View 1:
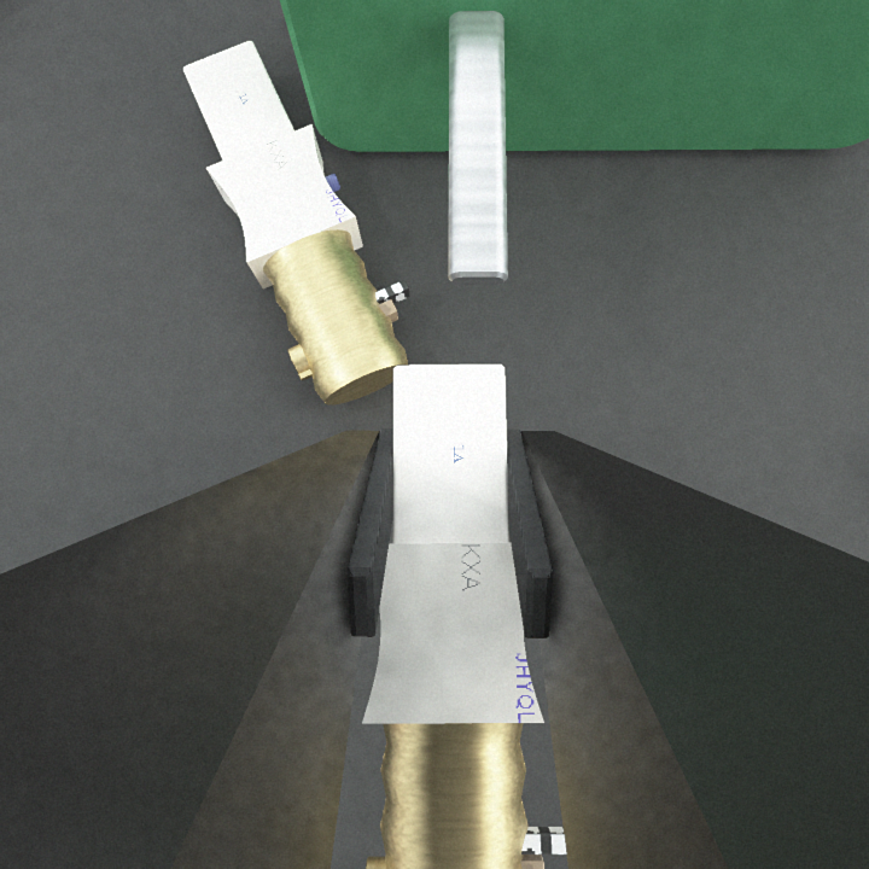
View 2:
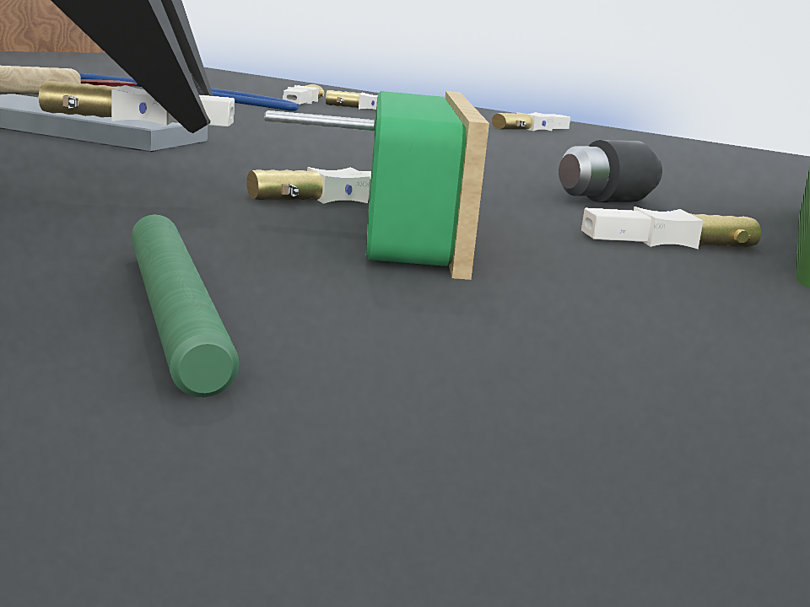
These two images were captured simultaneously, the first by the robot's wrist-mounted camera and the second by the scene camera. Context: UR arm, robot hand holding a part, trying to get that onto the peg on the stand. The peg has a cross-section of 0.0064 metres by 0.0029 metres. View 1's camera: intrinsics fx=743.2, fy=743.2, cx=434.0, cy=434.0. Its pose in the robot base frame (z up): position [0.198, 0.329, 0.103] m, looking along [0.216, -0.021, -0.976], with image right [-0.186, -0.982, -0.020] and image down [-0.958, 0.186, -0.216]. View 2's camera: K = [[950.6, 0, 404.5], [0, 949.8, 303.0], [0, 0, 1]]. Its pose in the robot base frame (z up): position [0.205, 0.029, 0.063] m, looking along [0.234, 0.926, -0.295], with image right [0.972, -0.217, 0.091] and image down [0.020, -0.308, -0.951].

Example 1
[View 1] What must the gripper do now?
Shift the part 3 mm to the right. Then guide it straight on.
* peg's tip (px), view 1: [478, 281]
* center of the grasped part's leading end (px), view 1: [449, 375]
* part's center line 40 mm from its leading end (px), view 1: [453, 787]
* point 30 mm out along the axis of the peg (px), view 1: [479, 564]
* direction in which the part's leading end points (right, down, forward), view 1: [-0.01, -0.98, 0.21]
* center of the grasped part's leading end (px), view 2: [231, 112]
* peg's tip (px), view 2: [265, 115]
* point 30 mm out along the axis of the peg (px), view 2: [164, 106]
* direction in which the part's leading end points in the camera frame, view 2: [1.00, 0.07, 0.06]
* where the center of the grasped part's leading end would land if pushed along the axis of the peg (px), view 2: [266, 115]
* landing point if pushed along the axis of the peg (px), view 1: [449, 282]
